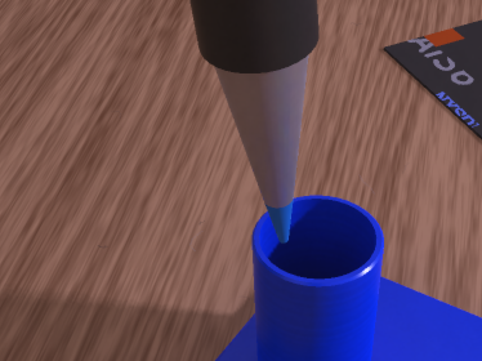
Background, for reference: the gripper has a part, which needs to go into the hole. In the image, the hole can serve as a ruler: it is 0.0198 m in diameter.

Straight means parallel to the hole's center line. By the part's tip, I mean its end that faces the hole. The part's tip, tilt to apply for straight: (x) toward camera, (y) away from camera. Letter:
x
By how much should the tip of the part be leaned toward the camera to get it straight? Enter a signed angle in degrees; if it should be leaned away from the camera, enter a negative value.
2°
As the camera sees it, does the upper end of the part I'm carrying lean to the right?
No
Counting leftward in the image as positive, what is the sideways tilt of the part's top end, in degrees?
5°
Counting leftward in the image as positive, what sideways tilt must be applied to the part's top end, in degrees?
-5°
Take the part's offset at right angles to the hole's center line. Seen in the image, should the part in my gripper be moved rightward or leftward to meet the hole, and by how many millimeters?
Rightward, 5.6 mm
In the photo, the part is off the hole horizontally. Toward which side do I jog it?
The right side
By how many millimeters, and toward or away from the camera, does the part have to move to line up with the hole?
6.1 mm away from the camera.
